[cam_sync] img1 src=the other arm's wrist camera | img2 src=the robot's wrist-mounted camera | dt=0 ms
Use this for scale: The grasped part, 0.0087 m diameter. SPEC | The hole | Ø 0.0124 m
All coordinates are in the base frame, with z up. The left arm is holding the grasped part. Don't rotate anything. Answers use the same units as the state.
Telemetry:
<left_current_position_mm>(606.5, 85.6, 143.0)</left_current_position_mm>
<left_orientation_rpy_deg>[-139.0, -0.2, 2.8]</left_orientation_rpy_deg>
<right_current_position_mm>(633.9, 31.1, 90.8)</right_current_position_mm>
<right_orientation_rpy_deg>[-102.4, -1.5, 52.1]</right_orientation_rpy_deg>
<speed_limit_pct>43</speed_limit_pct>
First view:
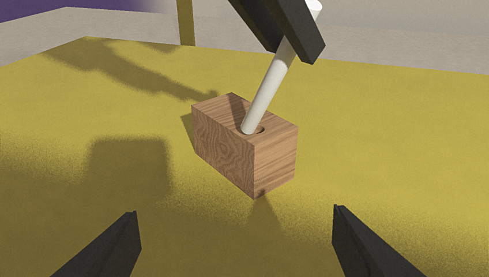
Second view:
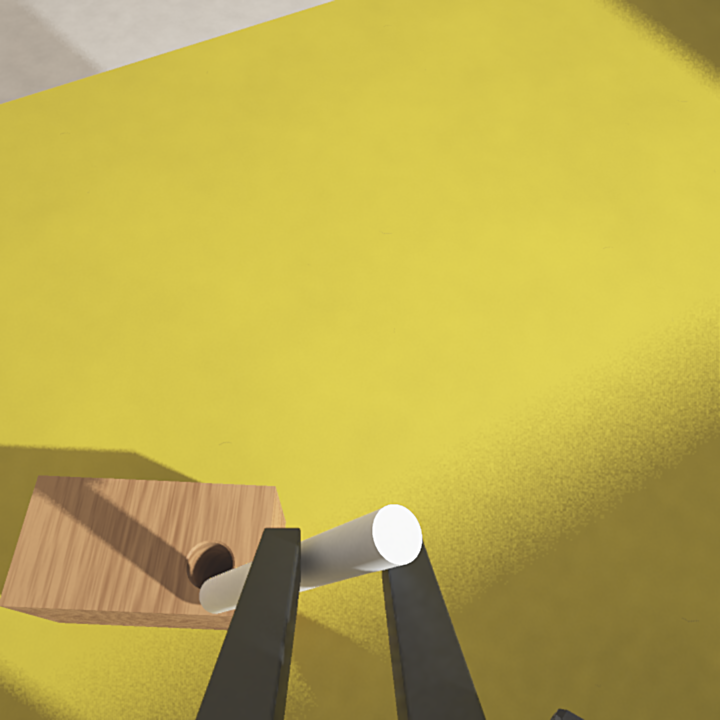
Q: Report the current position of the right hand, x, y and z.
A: (633.9, 31.1, 90.8)
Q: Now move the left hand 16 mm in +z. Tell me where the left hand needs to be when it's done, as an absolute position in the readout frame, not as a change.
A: (606.5, 85.6, 159.0)
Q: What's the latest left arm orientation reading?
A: [-139.0, -0.2, 2.8]
